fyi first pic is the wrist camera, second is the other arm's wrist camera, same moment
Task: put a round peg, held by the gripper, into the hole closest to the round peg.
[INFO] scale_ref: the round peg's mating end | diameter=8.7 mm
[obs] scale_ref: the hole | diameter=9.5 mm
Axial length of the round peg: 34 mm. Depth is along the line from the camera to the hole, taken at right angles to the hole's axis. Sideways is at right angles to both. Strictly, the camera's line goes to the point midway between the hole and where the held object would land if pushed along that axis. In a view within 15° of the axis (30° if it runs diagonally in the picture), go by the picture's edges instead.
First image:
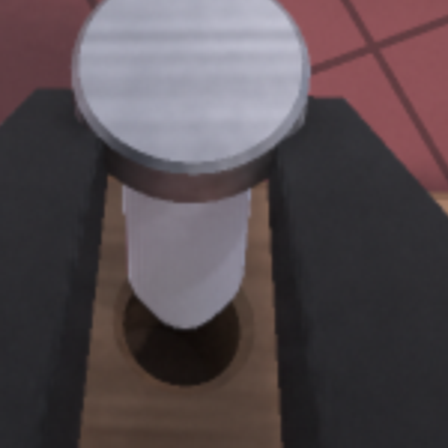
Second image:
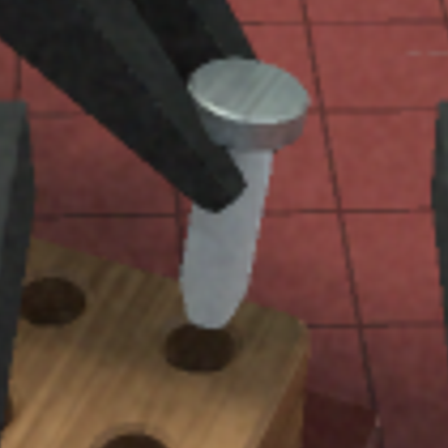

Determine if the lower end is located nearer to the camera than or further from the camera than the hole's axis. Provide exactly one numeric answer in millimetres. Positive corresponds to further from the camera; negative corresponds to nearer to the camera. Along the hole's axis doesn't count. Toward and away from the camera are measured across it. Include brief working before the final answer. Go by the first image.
The first image: lower end at [184, 293], hole at [184, 322]
The second image: lower end at [208, 314], hole at [199, 342]
Let g be the gap along the axis, d the offset away from the first image's camera, and s the offset to the right in the first image
s ≈ -1.0 mm
In the first image it looks 2.0 mm out along the axis: 0.37 g + 0.93 d + 0.01 s = 2.0
In the second image it looks 3.5 mm out along the axis: 0.7 g - 0.52 d - 0.49 s = 3.5
Solving: g = 4.6 mm, d = 0.3 mm
=> 0.3

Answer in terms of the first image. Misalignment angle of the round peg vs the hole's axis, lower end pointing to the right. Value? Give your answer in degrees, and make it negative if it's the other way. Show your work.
Lower end at [184, 293]
30 mm back along its center line: [189, 98]
If it were straight, that would be at [267, 124]
The difference has a component of 81.4 px to the left
At about 16.02 px/mm, that's 81.4 / 16.02 = 5.1 mm
Its rear end leans asin(5.1 / 30) = 10° that way, so its lower end points to the right
=> 10
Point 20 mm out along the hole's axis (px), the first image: [233, 225]
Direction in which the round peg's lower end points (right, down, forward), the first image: [0.01, 0.60, 0.80]
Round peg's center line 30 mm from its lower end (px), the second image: [243, 118]
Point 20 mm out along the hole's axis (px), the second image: [204, 228]
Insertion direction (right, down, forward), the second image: [-0.05, 0.76, 0.64]
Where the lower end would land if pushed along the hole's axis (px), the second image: [206, 339]
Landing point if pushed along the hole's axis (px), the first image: [174, 313]
